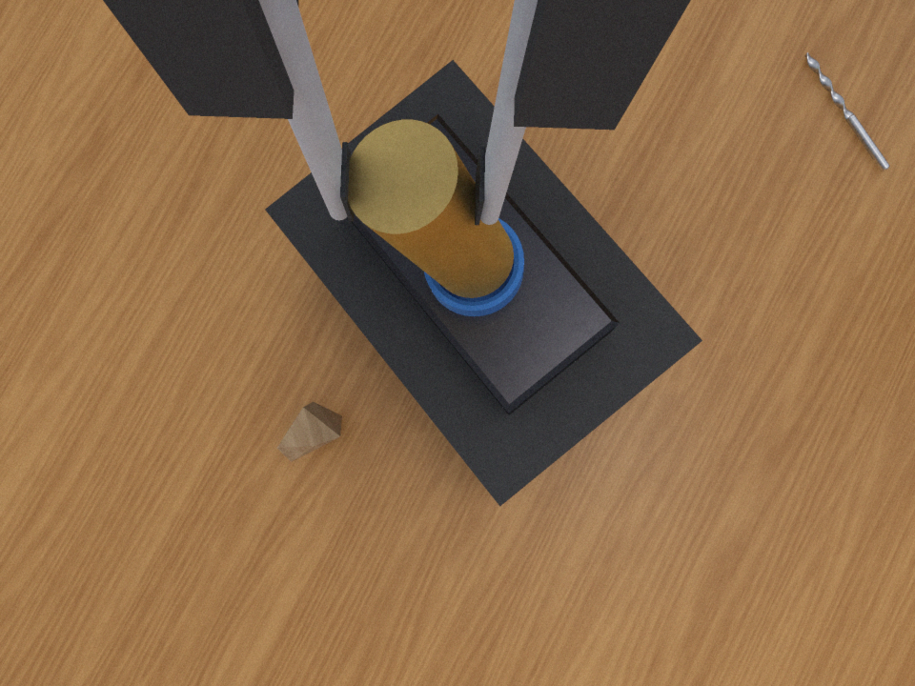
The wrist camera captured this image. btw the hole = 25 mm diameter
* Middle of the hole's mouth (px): (473, 260)
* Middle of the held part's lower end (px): (473, 257)
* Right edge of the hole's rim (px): (514, 260)
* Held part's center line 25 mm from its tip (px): (451, 233)
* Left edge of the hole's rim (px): (432, 261)
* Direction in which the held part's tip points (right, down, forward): [0.24, 0.13, 0.96]

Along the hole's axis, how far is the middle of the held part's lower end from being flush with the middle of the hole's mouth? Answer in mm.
Unclear when looking along the axis: probably 0 to 18 mm. A look from the side would help.
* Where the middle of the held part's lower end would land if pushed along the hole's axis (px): (474, 263)
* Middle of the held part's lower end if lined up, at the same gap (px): (471, 254)

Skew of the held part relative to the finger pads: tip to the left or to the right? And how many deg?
16 degrees right

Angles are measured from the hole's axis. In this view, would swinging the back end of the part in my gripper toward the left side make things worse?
Yes

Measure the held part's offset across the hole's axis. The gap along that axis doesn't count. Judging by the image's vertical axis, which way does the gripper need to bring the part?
Up

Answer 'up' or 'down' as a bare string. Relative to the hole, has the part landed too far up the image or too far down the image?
down
